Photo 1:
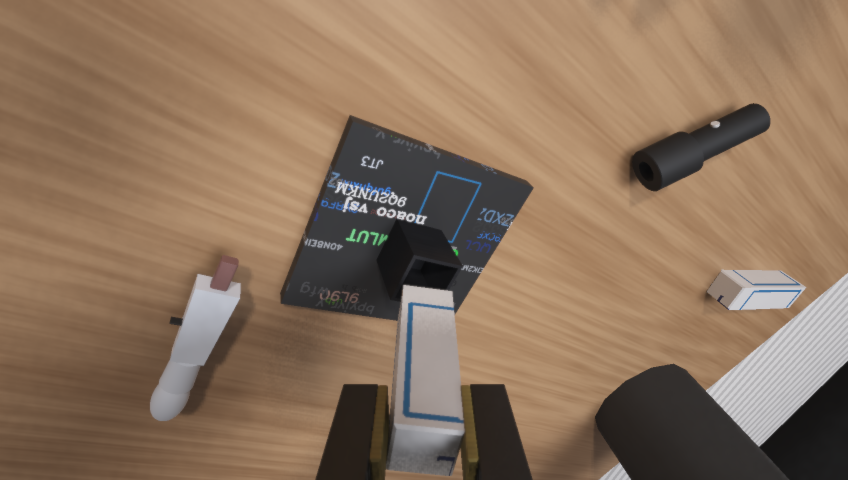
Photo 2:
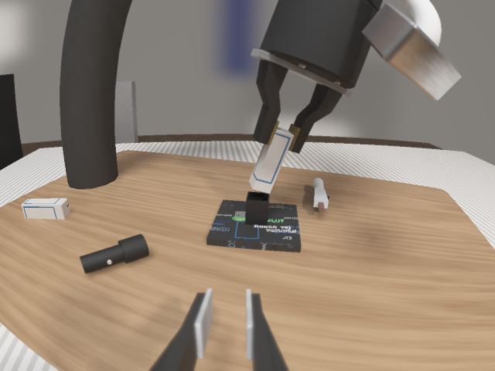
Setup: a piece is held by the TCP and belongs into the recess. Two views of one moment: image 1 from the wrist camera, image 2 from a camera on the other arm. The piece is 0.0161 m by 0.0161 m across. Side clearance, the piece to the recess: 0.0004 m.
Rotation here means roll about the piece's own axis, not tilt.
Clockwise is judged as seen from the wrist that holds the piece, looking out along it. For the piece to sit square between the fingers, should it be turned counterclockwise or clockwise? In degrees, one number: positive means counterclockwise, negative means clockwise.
+9
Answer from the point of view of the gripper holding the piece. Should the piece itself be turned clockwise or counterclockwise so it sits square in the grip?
counterclockwise
